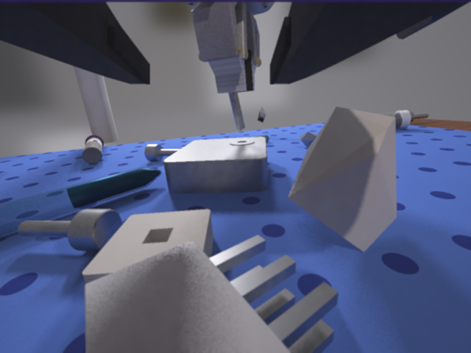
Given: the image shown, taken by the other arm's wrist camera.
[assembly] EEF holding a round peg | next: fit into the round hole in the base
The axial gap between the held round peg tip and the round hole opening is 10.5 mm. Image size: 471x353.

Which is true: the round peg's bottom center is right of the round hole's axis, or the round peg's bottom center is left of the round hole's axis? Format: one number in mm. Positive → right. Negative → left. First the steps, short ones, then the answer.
Bottom at (241, 129), round hole at (241, 141)
Gap along the axis ≈ 10.5 mm
Pushed straight in, it lands at (242, 141)
Its miss has a component of 0.1 px right
Scale that way ≈ 1.13 px/mm
Offset = 0.1 / 1.13 = 0.1 mm
Answer: 0.1
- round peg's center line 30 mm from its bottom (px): (233, 93)
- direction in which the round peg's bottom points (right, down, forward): [0.23, 0.89, 0.39]
